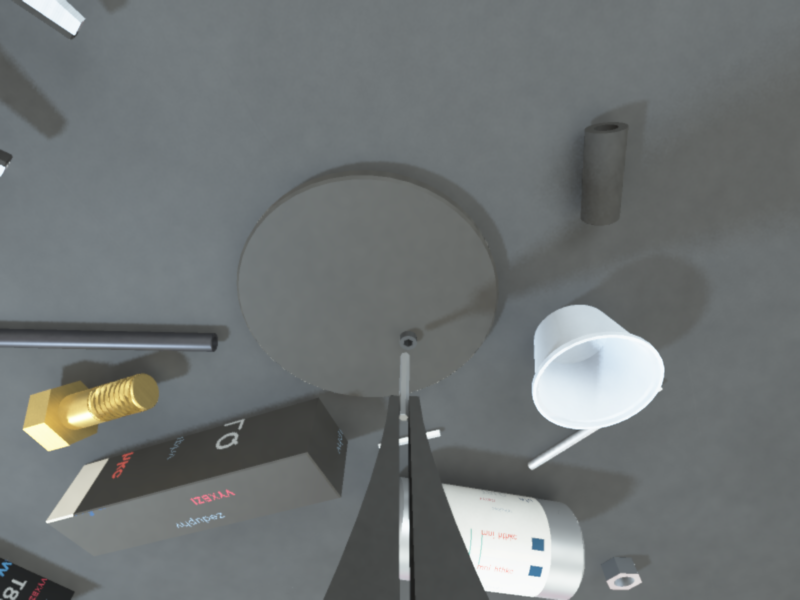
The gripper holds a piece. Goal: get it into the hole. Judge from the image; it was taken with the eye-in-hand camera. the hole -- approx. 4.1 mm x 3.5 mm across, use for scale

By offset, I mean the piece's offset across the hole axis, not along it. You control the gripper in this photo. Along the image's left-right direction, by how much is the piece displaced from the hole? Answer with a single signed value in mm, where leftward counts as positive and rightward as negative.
+1.3 mm
